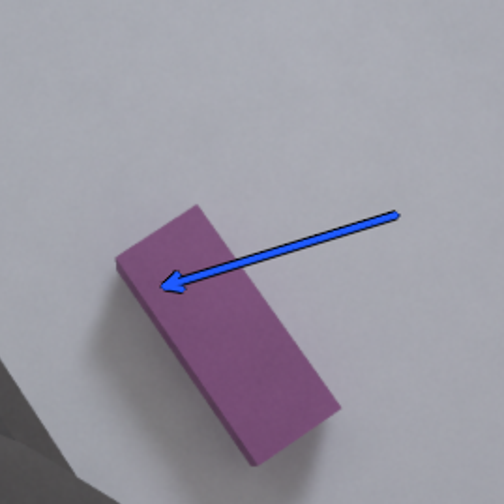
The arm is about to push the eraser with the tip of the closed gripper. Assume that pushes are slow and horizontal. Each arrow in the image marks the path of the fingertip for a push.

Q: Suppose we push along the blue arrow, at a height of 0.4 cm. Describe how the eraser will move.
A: It slides, and turns counterclockwise by about 40° (seen from above).
